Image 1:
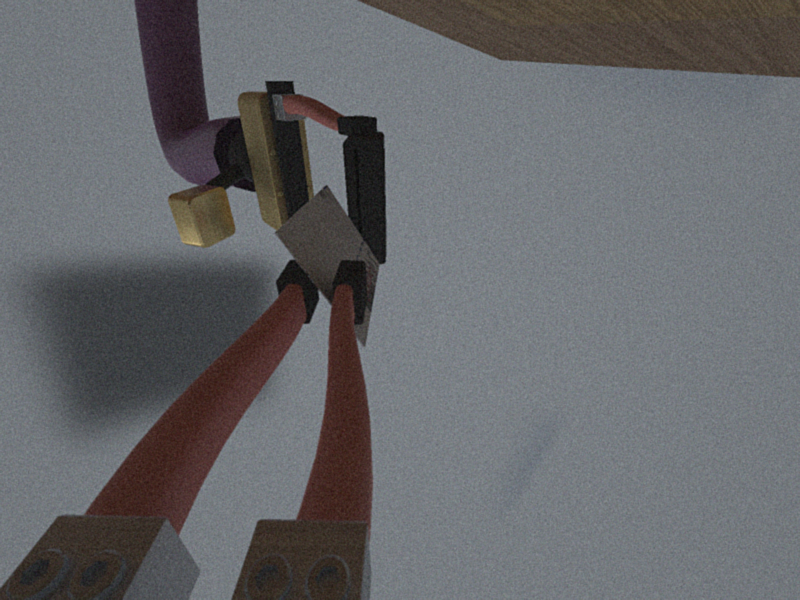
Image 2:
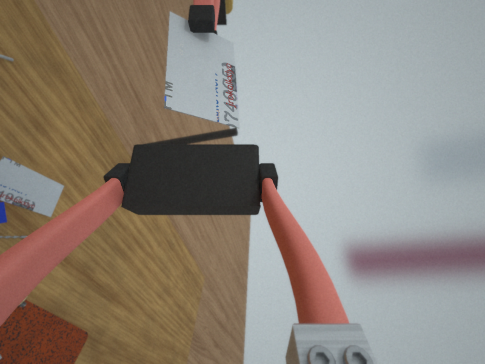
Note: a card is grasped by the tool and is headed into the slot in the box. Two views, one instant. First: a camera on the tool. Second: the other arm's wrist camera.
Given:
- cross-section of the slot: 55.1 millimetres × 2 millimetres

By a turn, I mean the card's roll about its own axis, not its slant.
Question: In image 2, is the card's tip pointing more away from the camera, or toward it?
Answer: toward
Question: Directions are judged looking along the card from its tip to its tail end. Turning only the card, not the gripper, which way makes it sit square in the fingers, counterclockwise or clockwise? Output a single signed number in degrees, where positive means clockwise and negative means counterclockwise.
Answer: -31
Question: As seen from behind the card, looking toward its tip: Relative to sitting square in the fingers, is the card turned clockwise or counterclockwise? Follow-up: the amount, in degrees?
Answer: 31° counterclockwise
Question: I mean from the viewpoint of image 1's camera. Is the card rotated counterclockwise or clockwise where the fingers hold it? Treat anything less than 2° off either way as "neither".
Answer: counterclockwise
